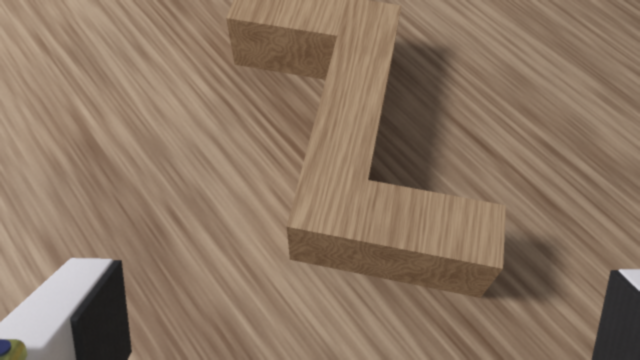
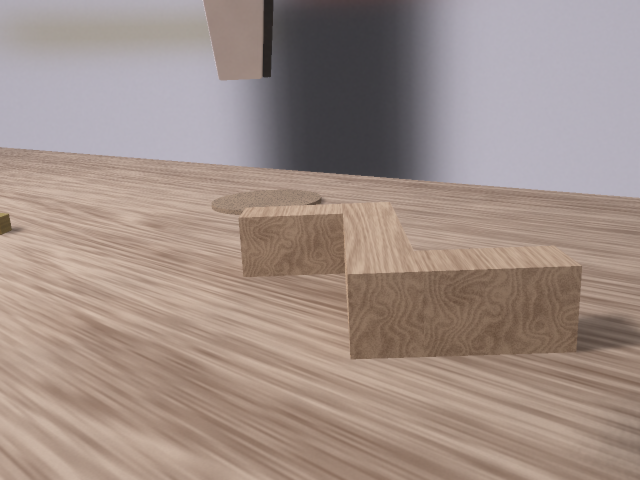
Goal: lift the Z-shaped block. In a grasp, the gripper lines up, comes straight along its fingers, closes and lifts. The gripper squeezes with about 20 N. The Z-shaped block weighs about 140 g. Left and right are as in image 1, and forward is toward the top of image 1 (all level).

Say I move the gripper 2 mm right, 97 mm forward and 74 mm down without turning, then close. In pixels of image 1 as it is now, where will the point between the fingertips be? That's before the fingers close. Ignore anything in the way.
[345, 140]

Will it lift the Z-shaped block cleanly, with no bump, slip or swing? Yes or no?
Yes

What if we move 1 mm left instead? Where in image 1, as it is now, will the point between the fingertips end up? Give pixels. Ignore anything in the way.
[360, 311]

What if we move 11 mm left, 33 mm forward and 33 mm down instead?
[312, 237]
